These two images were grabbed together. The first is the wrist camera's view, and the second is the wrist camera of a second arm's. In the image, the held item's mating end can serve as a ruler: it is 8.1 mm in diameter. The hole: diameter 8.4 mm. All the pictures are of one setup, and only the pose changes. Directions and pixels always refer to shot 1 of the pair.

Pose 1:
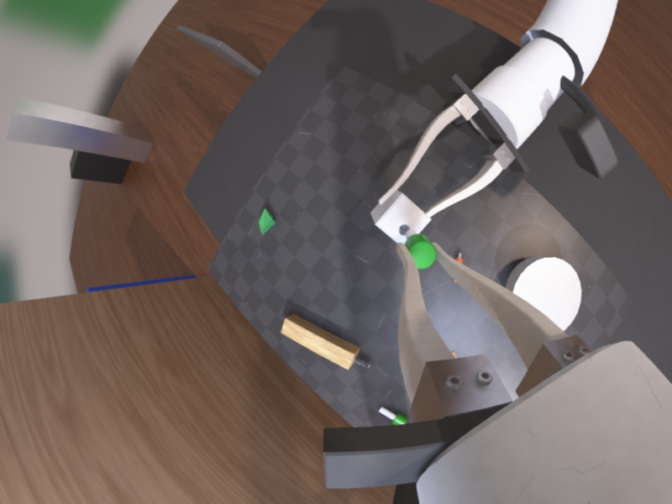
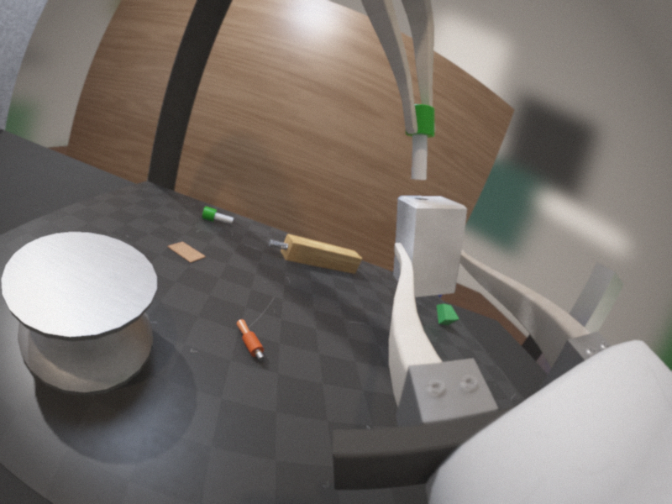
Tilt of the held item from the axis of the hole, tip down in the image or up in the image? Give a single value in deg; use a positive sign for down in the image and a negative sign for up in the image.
-2
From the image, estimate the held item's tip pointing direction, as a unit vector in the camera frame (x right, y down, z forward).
[0.11, -0.33, 0.94]

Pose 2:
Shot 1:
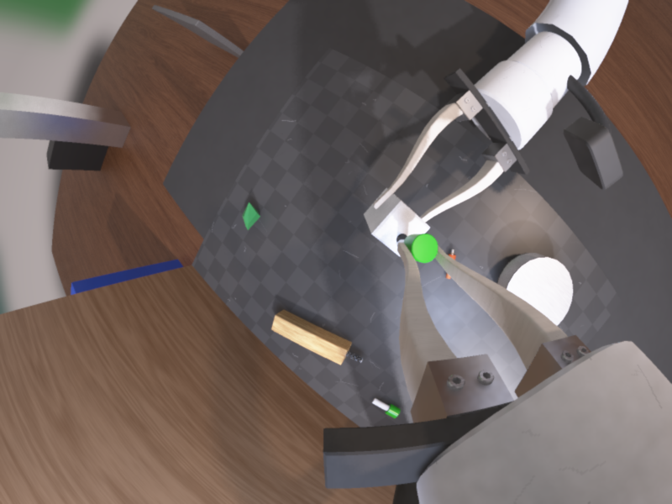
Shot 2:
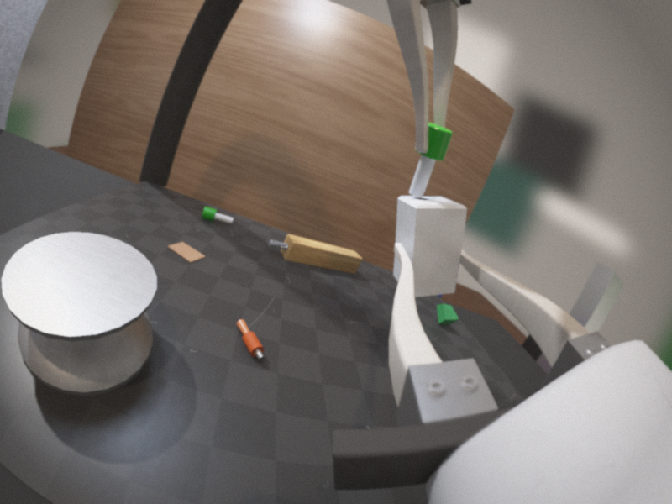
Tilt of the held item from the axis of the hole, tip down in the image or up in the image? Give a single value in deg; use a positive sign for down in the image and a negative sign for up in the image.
20
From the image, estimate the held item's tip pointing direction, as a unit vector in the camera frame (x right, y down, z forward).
[-0.08, -0.06, 1.00]
